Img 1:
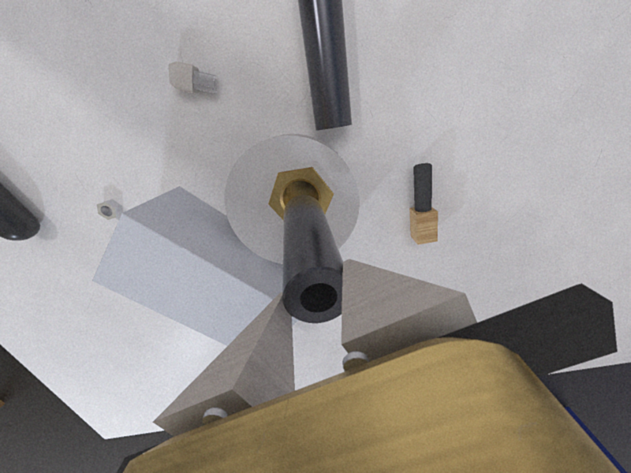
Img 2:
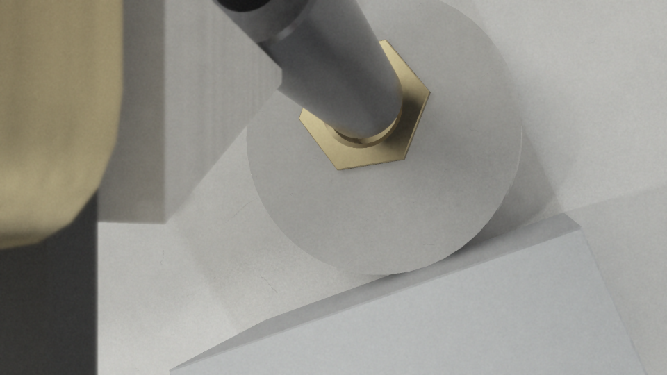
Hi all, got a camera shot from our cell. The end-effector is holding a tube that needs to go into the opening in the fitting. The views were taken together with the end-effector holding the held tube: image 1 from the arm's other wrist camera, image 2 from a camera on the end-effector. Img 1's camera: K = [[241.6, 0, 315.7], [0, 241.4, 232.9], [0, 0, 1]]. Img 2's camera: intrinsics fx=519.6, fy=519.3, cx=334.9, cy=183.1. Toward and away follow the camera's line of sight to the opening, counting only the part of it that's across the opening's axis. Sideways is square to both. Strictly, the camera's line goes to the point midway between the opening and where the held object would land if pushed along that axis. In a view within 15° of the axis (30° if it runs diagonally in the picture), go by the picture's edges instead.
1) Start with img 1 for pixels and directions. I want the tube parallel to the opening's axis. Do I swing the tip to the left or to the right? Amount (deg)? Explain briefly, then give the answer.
Tip at (303, 213)
50 mm back along its center line: (309, 247)
If it were straight, that would be at (298, 245)
The difference has a component of 10.7 px to the right
At about 1.85 px/mm, that's 10.7 / 1.85 = 5.8 mm
Its tail end leans asin(5.8 / 50) = 7° that way, so its tip points to the left
Final answer: right, 7°
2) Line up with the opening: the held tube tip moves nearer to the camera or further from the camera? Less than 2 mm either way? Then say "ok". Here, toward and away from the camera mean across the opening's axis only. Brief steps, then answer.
Img 1: tip at (303, 213), opening at (300, 199)
Img 2: tip at (361, 97), opening at (360, 105)
Let g be the gap along the axis, d the offset away from img 1's camera, and s the offset to the right in img 1
s ≈ 3.9 mm
In img 1 it looks 9.7 mm out along the axis: 0.29 g + 0.96 d - 0.03 s = 9.7
In img 2 it looks 0.9 mm out along the axis: 0.33 g - 0.91 d - 0.24 s = 0.9
Solving: g = 18.4 mm, d = 4.7 mm
Final answer: nearer
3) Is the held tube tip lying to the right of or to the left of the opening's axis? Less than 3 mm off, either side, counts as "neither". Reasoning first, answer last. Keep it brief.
Tip at (303, 213), opening at (300, 199)
Gap along the axis ≈ 18.4 mm
Pushed straight in, it lands at (304, 205)
Its miss has a component of 4.9 px to the right
Scale that way ≈ 1.27 px/mm
Offset = 4.9 / 1.27 = 3.9 mm
Final answer: right
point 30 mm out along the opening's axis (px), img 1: (298, 212)
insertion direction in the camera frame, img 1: [0.00, -0.42, 0.91]
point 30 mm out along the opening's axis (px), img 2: (333, 92)
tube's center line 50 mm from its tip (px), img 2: (317, 49)
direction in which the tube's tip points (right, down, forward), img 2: [0.27, 0.09, 0.96]
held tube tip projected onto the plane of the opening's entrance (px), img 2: (376, 105)
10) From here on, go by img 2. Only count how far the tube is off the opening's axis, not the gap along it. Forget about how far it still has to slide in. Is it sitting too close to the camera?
Yes
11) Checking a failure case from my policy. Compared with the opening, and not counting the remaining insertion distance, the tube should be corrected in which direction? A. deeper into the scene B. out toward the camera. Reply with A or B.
A
